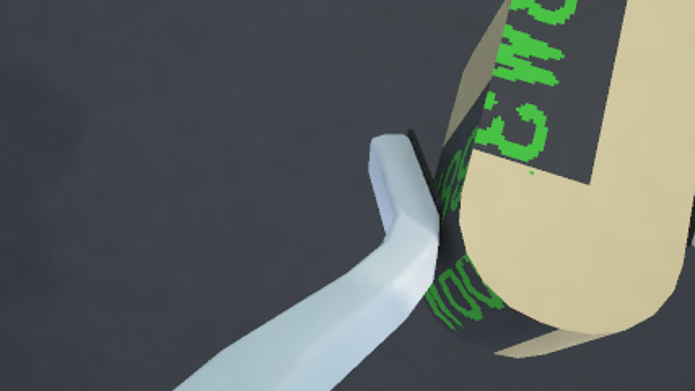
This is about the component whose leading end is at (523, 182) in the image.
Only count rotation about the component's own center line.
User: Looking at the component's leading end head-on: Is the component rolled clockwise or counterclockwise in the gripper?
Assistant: counterclockwise
